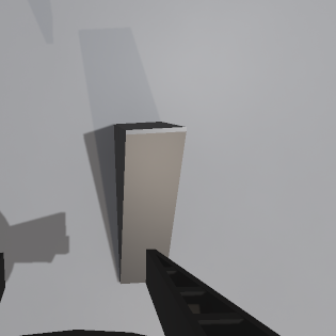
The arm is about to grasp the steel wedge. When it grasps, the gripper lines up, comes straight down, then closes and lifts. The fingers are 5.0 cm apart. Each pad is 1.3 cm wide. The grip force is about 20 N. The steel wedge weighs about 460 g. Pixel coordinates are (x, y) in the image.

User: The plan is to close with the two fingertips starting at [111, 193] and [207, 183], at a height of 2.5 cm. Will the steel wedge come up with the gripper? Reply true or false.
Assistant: true
